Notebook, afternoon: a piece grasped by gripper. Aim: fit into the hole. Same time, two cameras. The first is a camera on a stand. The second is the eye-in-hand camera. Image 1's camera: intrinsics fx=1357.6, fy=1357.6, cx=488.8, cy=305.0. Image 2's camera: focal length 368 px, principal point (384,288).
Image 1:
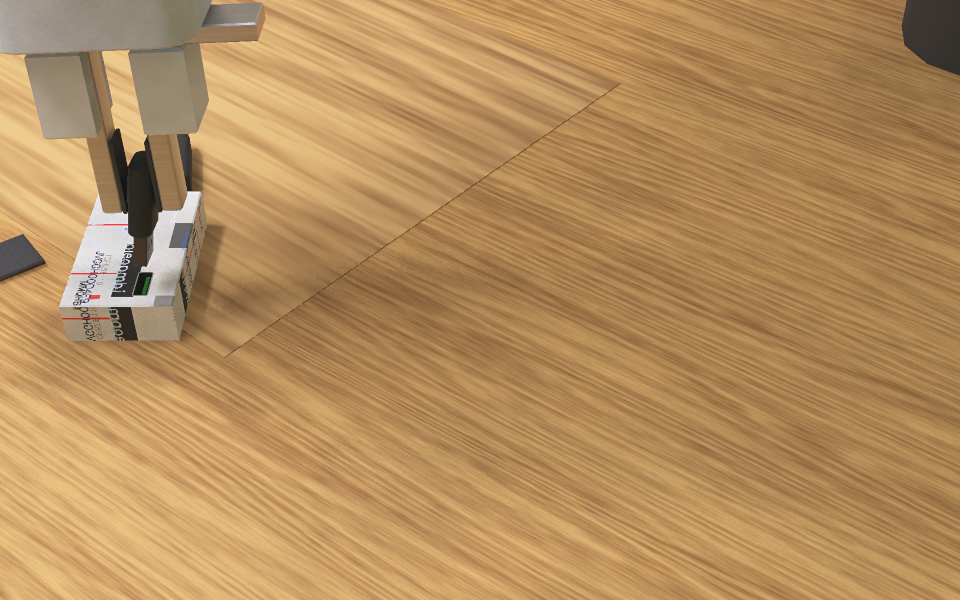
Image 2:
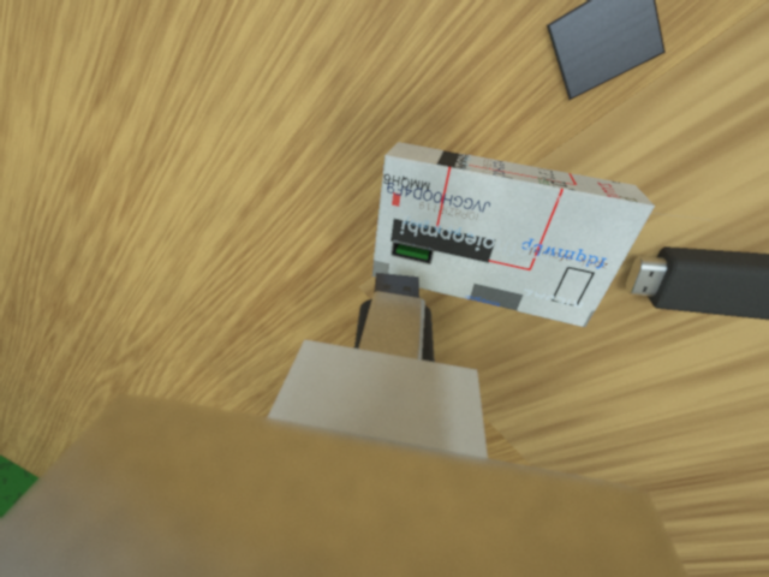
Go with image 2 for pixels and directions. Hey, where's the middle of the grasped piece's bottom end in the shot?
(396,280)
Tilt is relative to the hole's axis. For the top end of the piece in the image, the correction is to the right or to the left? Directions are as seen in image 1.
left
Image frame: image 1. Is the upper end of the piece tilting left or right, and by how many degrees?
Right, 10 degrees
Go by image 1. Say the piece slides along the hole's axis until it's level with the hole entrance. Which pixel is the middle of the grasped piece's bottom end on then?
(149,286)
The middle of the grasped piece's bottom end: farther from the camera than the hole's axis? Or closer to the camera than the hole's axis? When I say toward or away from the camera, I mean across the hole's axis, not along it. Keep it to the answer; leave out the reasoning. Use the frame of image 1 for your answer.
closer
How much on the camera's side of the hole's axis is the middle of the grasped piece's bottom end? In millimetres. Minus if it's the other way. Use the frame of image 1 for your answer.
2.2
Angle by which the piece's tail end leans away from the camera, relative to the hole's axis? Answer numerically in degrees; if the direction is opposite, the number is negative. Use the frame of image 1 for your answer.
10
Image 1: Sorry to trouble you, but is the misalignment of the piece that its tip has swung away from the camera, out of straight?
No
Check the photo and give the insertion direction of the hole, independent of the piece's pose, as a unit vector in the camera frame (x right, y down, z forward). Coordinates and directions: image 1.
[0.00, 0.76, 0.65]
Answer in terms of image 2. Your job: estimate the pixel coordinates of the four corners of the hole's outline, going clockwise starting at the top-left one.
(393,241), (433,250), (430,263), (391,255)
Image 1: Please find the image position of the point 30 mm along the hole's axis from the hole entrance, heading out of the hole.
(128,215)
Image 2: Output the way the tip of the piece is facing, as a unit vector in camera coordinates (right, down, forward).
[0.05, -0.67, 0.74]
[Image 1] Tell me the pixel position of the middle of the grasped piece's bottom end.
(143,258)
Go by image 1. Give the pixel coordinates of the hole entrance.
(143,283)
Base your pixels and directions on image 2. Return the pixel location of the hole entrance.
(411,252)
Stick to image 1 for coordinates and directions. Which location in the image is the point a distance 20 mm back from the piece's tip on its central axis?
(143,205)
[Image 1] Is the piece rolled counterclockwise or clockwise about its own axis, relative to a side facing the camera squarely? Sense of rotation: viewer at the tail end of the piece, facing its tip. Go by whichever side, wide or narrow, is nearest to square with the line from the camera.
clockwise
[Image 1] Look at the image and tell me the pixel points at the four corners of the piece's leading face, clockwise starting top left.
(140,250), (153,251), (146,267), (133,266)
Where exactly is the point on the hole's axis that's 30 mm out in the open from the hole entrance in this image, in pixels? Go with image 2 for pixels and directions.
(387,311)
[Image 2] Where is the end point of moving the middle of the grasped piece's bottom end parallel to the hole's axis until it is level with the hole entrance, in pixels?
(405,258)
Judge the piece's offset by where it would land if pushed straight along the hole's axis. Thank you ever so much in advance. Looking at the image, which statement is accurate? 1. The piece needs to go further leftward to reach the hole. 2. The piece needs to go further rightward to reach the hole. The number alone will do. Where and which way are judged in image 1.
1
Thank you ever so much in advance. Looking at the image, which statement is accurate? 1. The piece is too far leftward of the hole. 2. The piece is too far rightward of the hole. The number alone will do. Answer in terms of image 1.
2
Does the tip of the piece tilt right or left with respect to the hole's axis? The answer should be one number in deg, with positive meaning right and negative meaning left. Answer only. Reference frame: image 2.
-13
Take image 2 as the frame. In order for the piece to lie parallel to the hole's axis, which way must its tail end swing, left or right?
left
